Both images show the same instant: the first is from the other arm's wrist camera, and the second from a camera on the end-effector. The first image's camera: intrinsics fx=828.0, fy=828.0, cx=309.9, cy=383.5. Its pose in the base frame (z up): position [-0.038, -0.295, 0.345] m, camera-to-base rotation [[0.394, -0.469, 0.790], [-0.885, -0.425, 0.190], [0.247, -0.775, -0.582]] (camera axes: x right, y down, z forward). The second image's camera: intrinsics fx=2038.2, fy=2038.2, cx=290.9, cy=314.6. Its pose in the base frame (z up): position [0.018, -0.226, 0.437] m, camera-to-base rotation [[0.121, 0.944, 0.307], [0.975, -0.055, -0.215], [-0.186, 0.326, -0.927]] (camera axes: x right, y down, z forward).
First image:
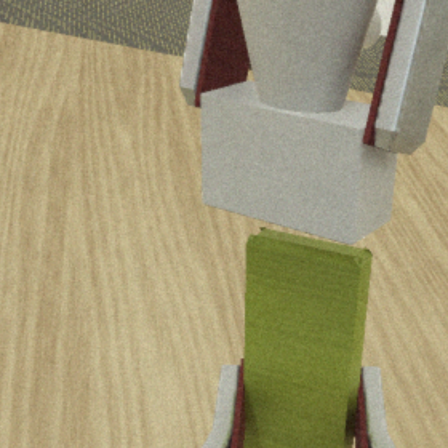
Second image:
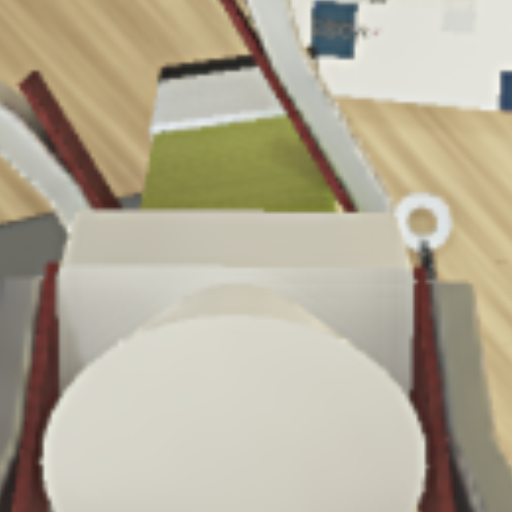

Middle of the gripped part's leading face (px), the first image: [295, 212]
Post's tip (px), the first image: [309, 241]
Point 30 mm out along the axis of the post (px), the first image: [322, 17]
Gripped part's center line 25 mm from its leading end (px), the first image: [304, 13]
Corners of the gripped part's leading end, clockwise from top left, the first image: [199, 204], [247, 183], [392, 221], [351, 247]
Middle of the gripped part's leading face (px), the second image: [236, 285]
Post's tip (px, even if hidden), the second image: [240, 322]
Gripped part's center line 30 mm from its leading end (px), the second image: [235, 431]
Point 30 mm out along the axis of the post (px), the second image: [239, 468]
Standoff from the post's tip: 6 mm
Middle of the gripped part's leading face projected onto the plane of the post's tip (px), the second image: [236, 262]
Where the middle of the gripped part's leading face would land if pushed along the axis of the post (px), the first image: [293, 252]
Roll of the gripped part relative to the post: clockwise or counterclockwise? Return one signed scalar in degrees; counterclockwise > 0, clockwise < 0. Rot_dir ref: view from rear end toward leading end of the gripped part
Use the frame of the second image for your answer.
-9
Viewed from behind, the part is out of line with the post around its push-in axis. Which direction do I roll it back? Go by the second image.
Counterclockwise
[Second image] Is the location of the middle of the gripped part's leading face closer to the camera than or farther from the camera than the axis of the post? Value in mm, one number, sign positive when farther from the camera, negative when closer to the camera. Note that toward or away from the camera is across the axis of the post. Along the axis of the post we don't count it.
-5
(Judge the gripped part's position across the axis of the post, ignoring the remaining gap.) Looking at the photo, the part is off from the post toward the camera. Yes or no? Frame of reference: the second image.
Yes
